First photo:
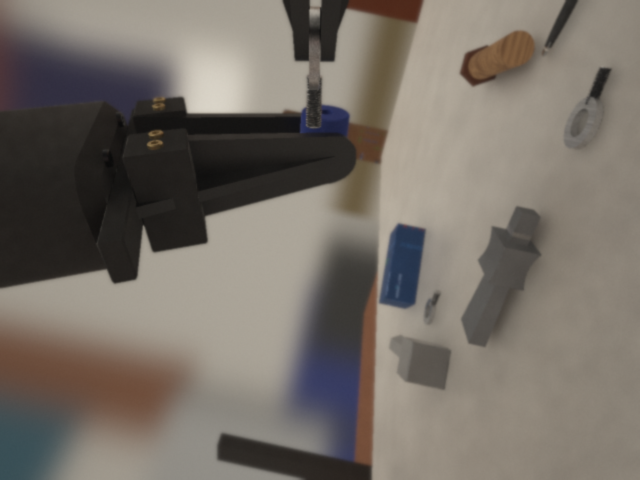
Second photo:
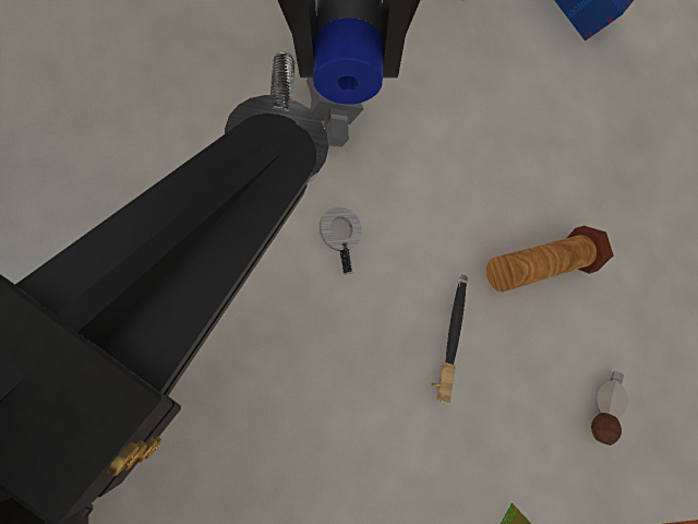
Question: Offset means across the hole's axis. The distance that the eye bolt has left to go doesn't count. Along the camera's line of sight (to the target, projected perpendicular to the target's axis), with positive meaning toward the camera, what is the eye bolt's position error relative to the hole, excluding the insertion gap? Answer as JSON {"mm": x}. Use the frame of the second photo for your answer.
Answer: {"mm": 7}
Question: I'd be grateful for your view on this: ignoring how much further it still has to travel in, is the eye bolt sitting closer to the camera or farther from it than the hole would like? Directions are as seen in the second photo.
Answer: closer
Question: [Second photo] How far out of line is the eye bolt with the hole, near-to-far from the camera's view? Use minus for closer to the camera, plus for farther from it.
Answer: -7 mm
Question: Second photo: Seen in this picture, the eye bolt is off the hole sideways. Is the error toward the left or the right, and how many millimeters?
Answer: Toward the left, 15 mm
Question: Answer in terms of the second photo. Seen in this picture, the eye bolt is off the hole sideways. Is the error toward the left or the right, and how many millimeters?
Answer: Toward the left, 15 mm
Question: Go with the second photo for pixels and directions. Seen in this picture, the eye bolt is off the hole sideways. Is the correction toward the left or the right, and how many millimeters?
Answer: Toward the right, 15 mm
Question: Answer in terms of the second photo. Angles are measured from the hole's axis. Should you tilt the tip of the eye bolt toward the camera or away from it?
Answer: toward
